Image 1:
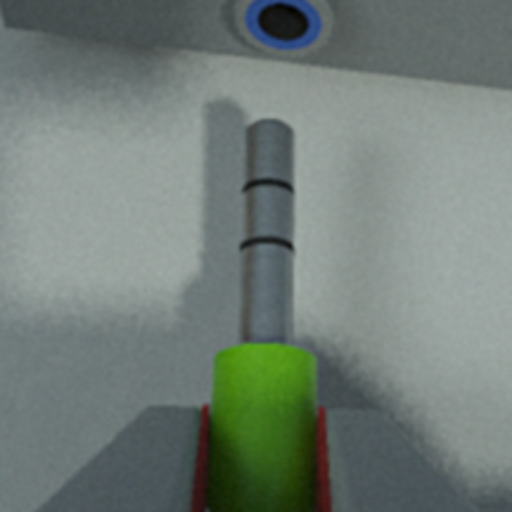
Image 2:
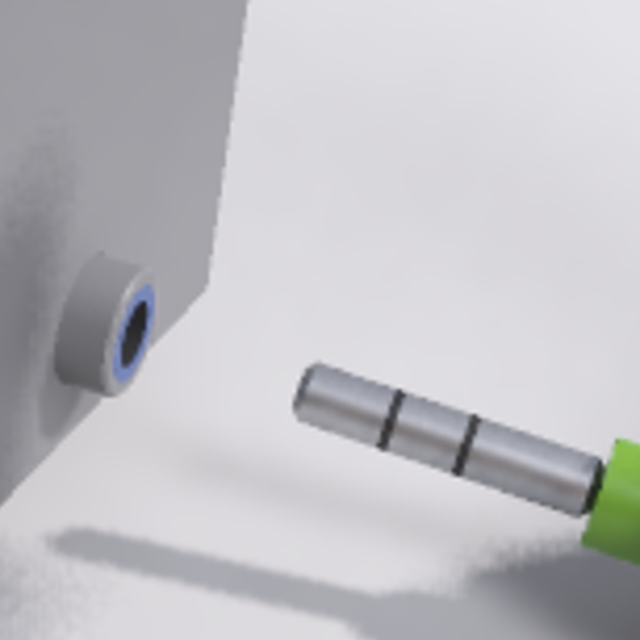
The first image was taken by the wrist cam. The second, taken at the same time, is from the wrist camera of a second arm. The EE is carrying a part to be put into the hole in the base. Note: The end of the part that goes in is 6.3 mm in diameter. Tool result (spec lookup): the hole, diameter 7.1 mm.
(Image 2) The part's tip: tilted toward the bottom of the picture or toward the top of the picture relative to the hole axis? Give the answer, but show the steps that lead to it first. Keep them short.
Tip at (299, 388)
30 mm back along its center line: (598, 490)
If it were straight, that would be at (599, 477)
The difference has a component of 13.0 px toward the bottom of the picture
At about 10.36 px/mm, that's 13.0 / 10.36 = 1.3 mm
Its back end leans asin(1.3 / 30) = 2° that way, so its tip points toward the top of the picture
Answer: up

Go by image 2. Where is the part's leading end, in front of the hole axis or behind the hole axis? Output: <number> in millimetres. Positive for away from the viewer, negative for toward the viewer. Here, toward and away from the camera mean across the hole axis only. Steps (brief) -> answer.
Image 2: tip at (299, 388), hole at (134, 334)
Image 1: tip at (269, 127), hole at (283, 22)
Let g be the gap along the axis, d the offset away from image 2's camera, and s the offset downward in image 2
s ≈ 0.6 mm
In image 2 it looks 17.1 mm out along the axis: 0.96 g + 0.29 d = 17.1
In image 1 it looks 0.9 mm across the axis (right is positive): 0.92 d - 0.39 s = 0.9
Solving: g = 17.4 mm, d = 1.2 mm
Answer: 1.2

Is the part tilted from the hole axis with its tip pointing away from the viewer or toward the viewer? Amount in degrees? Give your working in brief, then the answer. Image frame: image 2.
If it were straight, the part would be seen about 76° from end-on
It's seen about 86° from end-on
Its back end leans 86 - 76 = 10° away from the viewer, so its tip points toward the viewer
Answer: toward, 10 degrees

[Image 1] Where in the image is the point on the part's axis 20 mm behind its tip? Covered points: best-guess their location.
(266, 275)

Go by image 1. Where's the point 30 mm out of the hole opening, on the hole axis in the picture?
(247, 203)

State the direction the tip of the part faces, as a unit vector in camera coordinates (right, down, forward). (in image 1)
[0.02, -0.87, 0.49]

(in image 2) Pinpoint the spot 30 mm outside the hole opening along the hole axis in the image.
(419, 418)

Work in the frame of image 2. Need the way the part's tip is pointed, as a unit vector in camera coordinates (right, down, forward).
[-0.90, -0.32, 0.29]

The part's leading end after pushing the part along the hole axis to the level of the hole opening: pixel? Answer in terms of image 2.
(135, 340)

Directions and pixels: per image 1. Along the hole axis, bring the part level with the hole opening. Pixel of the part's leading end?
(288, 28)
